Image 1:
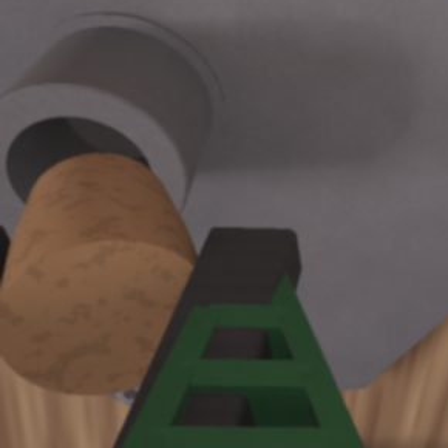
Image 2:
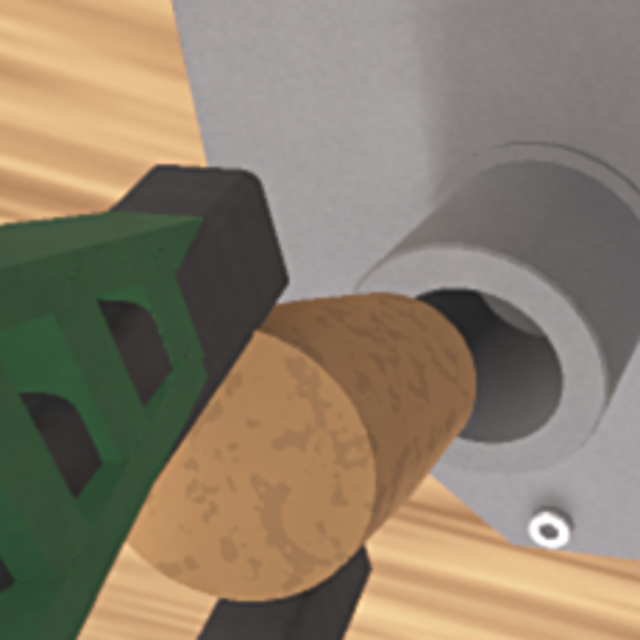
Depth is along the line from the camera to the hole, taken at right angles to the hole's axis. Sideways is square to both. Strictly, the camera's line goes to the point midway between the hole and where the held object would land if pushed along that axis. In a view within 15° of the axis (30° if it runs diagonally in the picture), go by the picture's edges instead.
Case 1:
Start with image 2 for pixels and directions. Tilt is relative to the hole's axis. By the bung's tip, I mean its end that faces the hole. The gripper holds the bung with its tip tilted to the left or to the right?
The tip is tilted to the right.
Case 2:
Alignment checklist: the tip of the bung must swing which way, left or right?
left
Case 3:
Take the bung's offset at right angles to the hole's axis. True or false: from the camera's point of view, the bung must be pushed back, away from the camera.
True
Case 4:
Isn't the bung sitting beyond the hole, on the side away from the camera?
No
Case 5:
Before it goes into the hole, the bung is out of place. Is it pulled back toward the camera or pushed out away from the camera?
Pulled back
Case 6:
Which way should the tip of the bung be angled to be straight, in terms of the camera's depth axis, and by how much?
Toward the camera, 14°
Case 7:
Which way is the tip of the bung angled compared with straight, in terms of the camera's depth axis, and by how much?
Away from the camera, 14°
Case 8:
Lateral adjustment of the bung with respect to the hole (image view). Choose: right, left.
Right
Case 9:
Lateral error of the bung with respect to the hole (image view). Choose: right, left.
Left
